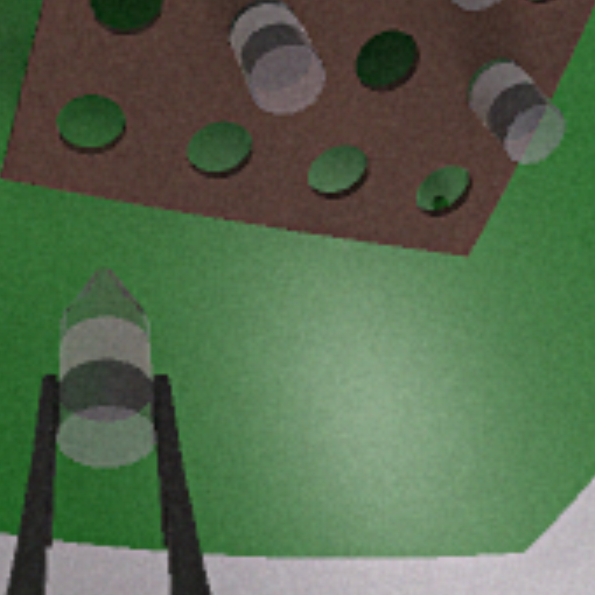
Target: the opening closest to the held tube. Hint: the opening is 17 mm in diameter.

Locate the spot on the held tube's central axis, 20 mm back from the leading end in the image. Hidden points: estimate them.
[105, 343]

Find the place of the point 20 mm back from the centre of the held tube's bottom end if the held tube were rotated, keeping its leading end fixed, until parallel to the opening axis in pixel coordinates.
[108, 344]

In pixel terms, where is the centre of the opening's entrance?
[91, 125]

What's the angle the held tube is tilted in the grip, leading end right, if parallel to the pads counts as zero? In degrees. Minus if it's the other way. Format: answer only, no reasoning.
0

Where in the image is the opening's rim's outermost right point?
[126, 123]

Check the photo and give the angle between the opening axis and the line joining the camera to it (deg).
31

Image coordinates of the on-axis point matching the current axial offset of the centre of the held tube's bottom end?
[98, 242]

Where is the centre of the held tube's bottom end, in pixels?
[104, 275]

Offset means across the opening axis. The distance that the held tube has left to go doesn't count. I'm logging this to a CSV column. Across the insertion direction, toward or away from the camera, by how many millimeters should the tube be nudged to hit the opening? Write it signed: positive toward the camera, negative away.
9

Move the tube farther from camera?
No
